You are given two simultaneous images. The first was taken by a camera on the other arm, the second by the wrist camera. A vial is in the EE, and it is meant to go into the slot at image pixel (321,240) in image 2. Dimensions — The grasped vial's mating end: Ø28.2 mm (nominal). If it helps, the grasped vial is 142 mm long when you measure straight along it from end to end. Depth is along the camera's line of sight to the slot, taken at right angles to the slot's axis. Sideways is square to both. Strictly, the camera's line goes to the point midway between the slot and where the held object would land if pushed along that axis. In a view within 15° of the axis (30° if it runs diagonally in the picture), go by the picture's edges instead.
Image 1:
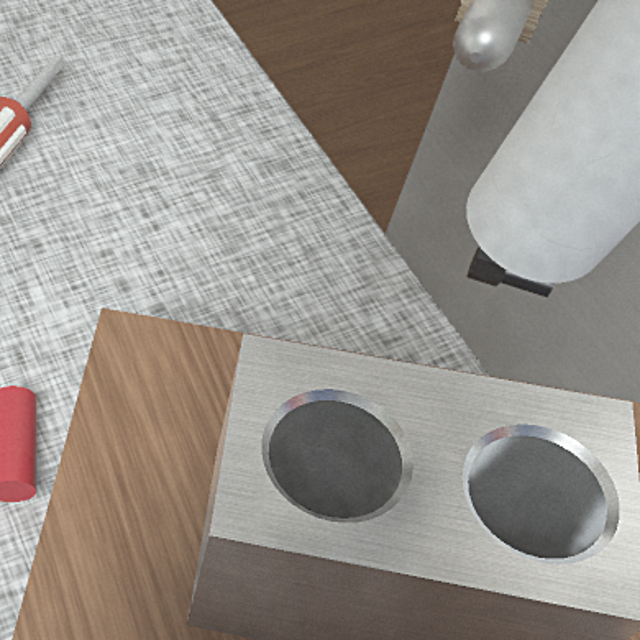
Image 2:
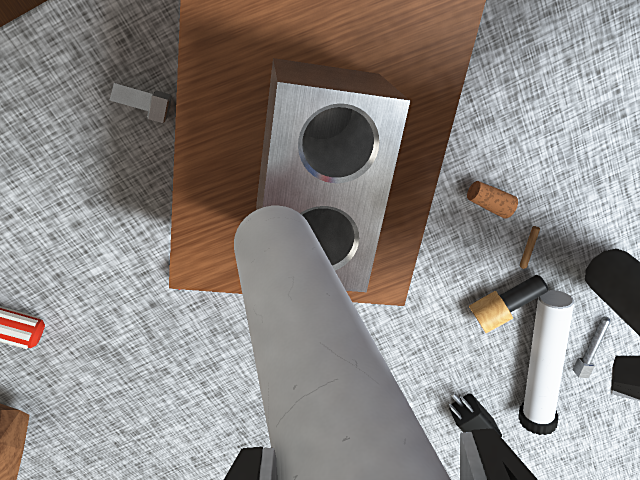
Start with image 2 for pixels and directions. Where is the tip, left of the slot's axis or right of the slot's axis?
Left
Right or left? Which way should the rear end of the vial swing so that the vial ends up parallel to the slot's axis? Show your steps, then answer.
Tip at (273, 242)
50 mm back along its center line: (299, 313)
If it were straight, that would be at (278, 325)
The difference has a component of 22.2 px right
At about 3.68 px/mm, that's 22.2 / 3.68 = 6.0 mm
Its rear end leans asin(6.0 / 50) = 7° that way, so its tip points left
Answer: Left
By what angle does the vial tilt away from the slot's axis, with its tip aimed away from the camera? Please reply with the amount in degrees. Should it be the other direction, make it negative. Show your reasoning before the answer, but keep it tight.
If it were straight, the vial would be seen about 27° from end-on
It's seen about 24° from end-on
Its rear end leans 27 - 24 = 3° closer to the camera, so its tip points farther from the camera
Answer: +3
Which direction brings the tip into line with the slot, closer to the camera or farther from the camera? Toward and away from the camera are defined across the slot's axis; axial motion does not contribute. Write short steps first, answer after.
Image 2: tip at (273, 242), slot at (321, 240)
Image 1: tip at (533, 225), slot at (337, 453)
Let g be the gap along the axis, d the offset away from image 2's camera, and s the offset to the right in image 2
s ≈ -19.5 mm
In image 2 it looks -3.5 mm out along the axis: 0.46 g + 0.88 d + 0.07 s = -3.5
In image 1 it looks 57.6 mm out along the axis: 0.52 g - 0.46 d - 0.72 s = 57.6
Solving: g = 55.8 mm, d = -31.6 mm
Answer: Farther
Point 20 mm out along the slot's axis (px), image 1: (356, 410)
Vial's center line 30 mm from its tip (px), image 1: (616, 123)
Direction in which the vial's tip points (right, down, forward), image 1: [-0.07, 0.42, 0.91]
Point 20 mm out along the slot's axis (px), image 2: (326, 261)
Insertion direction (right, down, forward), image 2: [-0.11, -0.45, 0.89]
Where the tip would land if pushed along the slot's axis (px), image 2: (269, 185)
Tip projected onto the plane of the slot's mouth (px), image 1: (446, 376)
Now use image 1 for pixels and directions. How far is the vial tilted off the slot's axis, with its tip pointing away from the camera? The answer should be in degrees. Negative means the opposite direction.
+4
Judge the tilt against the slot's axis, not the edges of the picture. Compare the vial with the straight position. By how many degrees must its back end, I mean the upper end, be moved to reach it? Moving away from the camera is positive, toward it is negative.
+4°
